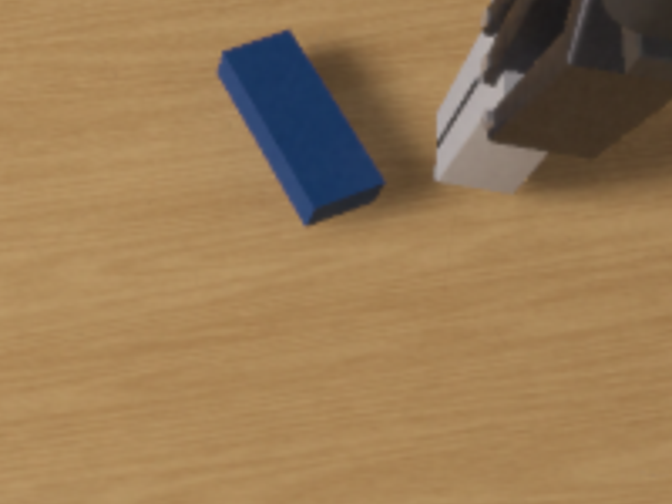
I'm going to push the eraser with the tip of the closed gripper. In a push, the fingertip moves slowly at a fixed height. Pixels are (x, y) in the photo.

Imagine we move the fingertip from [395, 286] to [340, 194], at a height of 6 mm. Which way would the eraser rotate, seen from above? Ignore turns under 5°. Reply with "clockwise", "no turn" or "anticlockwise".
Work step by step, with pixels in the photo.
In the photo, it goes mostly up.
The center of mass is at [297, 125].
The push's line passes through the center of mass.
Pushing up, through the center of mass, slides it with almost no turn.
Answer: no turn
